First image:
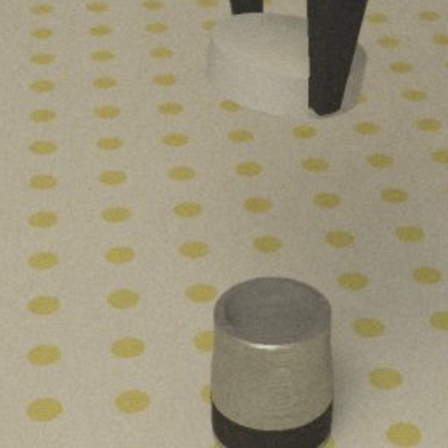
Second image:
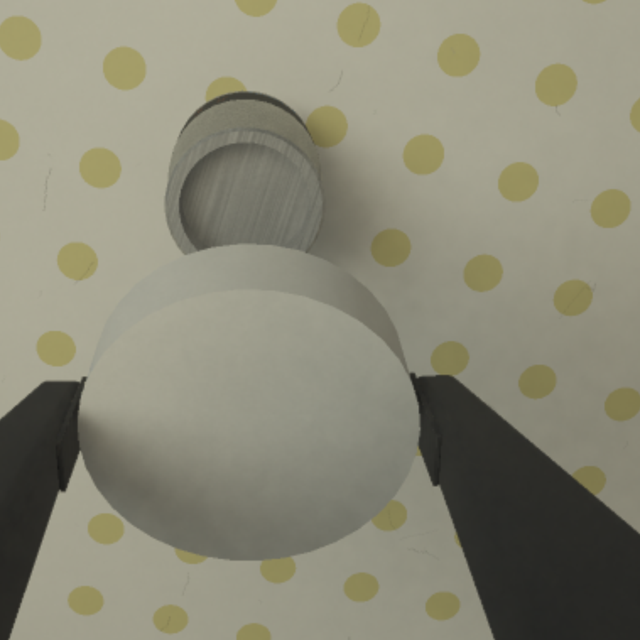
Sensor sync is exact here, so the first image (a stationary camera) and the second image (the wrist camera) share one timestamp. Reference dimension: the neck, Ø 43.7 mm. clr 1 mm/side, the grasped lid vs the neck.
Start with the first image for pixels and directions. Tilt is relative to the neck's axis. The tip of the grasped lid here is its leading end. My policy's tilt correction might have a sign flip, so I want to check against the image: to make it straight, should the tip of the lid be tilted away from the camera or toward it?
The tip should be tilted away from the camera.

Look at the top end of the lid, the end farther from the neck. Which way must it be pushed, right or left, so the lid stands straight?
Left

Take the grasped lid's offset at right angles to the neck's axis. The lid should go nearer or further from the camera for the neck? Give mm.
Nearer, 2.3 mm.

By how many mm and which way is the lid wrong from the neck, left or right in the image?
3.0 mm right
